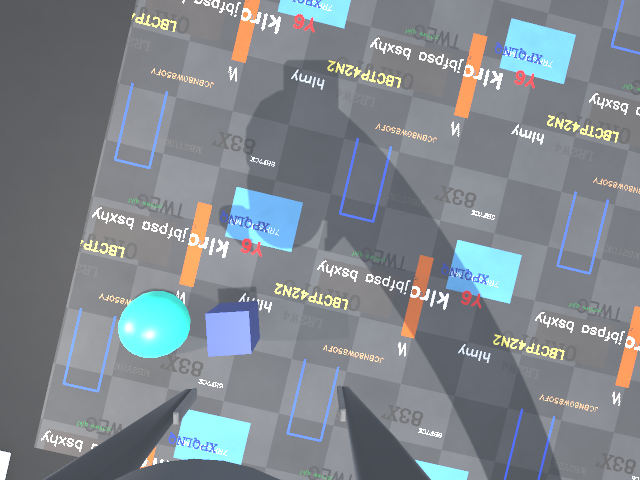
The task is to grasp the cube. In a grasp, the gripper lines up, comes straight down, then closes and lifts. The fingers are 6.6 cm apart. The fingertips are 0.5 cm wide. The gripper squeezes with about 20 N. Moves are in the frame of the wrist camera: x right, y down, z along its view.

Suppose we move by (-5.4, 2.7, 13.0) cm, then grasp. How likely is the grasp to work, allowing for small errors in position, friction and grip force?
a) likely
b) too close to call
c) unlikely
b
